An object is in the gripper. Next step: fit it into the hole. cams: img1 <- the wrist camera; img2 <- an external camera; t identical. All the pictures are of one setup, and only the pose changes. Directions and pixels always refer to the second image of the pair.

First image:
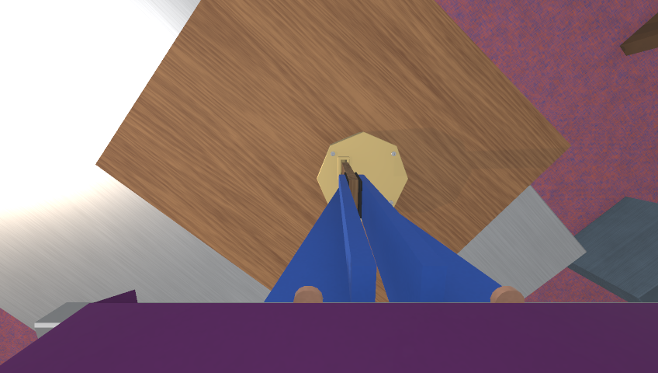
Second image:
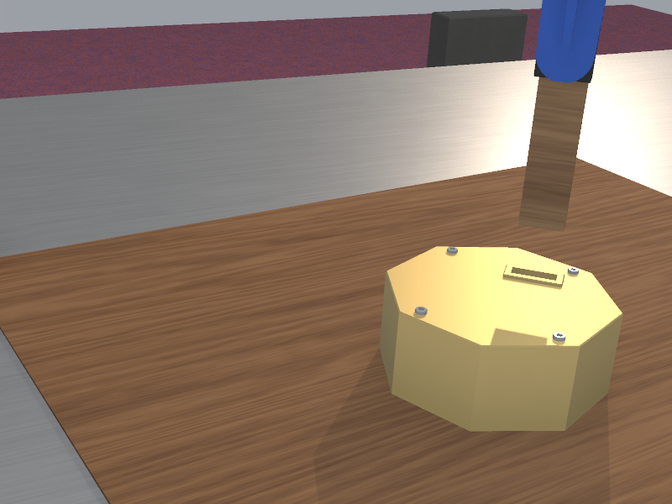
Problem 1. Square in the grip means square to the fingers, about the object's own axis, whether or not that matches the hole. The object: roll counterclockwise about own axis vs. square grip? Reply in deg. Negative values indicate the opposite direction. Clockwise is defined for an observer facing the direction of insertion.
0
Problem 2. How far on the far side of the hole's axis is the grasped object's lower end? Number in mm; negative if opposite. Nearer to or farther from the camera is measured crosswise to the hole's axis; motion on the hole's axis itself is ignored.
0
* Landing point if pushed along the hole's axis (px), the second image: (534,273)
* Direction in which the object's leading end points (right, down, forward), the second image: [-0.05, 0.91, 0.41]

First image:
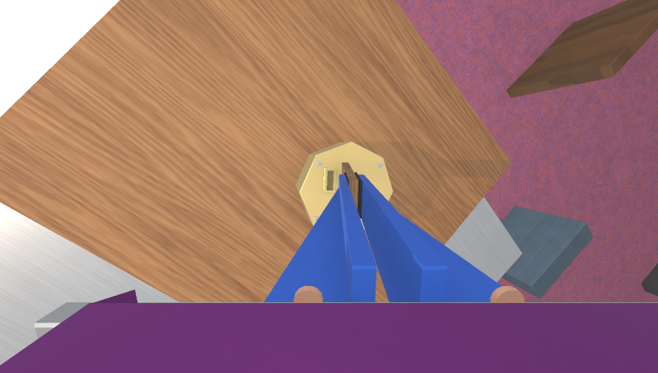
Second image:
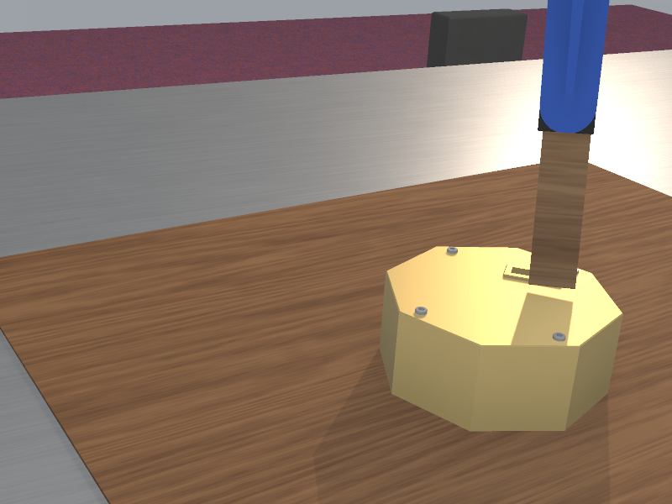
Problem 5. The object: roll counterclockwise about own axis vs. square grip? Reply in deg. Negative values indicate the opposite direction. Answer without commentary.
0
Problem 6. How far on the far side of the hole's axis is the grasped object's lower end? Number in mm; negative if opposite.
-14
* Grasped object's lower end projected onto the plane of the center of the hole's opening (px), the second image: (551,290)
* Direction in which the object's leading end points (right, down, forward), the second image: [-0.06, 0.99, 0.15]

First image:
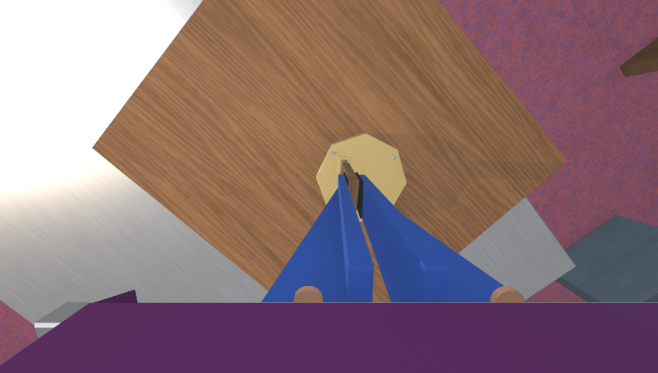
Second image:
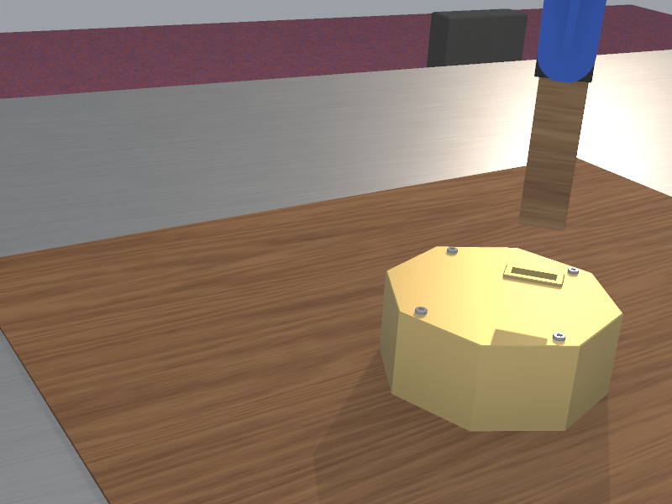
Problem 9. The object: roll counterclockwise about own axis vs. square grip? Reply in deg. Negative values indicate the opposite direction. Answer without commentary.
-4
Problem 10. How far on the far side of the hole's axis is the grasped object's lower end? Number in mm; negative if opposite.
0
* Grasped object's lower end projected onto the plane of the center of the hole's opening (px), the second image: (534,273)
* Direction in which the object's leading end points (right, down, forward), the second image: [-0.05, 0.91, 0.41]

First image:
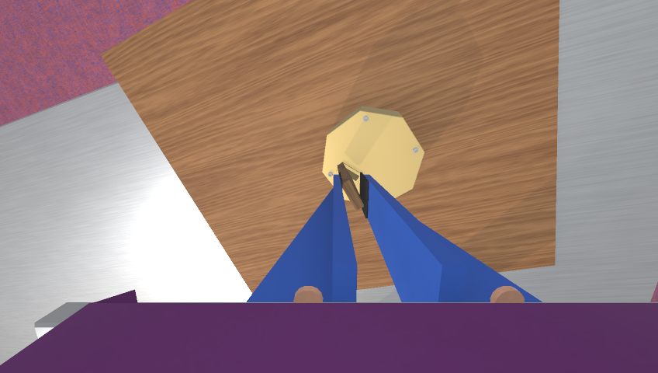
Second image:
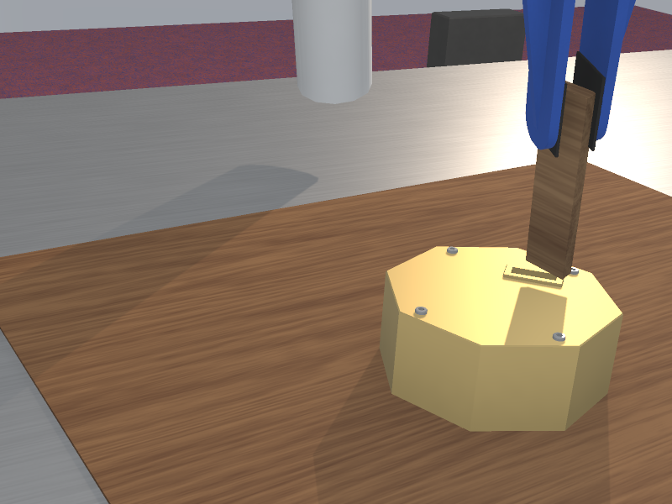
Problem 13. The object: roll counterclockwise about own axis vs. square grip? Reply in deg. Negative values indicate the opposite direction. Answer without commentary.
30
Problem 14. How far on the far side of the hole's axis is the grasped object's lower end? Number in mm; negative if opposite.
-1
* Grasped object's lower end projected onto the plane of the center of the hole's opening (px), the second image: (546,276)
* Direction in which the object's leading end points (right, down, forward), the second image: [0.04, 0.78, 0.62]

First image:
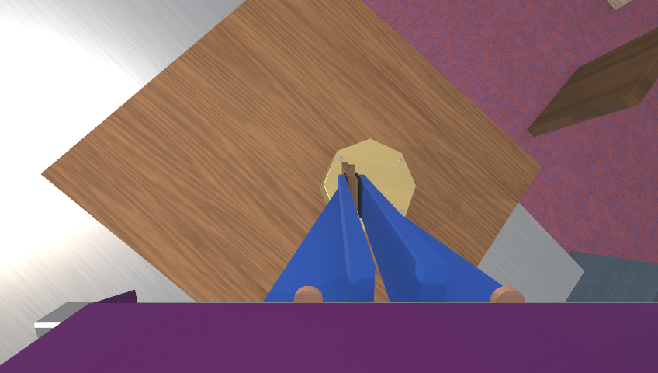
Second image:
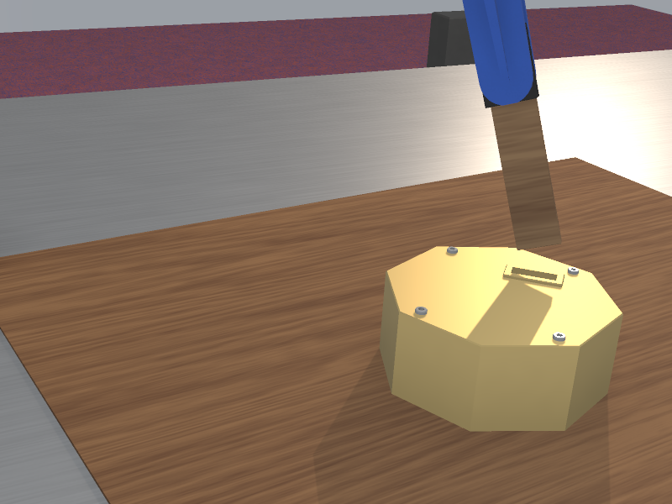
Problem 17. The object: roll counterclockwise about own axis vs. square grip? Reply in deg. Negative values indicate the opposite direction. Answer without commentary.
2
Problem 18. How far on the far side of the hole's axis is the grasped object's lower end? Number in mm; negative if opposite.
10
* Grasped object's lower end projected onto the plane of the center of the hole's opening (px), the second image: (536,265)
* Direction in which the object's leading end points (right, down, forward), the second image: [0.21, 0.96, 0.17]

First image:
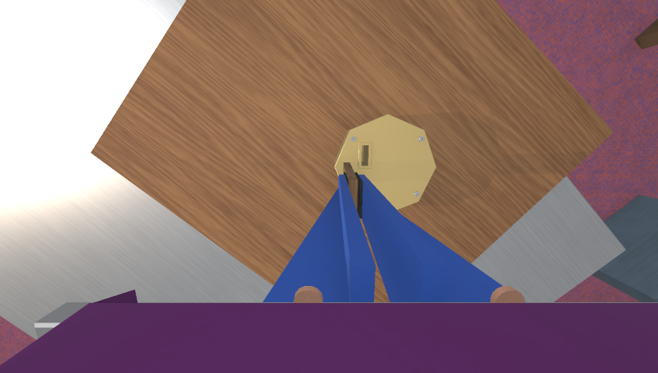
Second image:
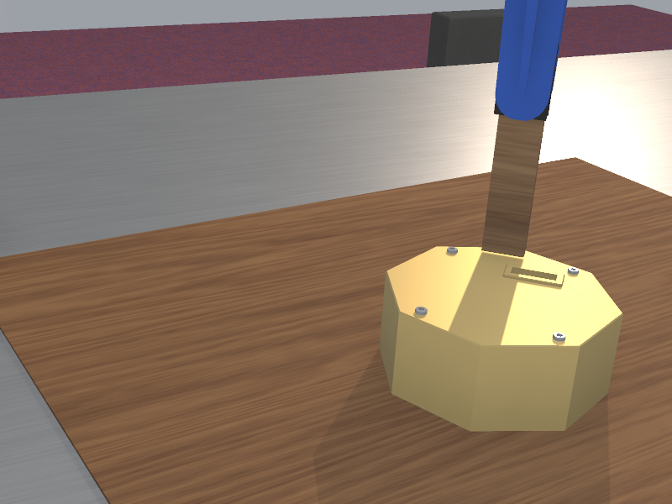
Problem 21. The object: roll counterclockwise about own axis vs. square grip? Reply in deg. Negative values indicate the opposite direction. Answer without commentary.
0
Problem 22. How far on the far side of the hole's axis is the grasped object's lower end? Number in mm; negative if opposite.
19
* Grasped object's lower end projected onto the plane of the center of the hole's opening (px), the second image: (503,252)
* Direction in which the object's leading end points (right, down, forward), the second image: [-0.06, 0.92, 0.39]
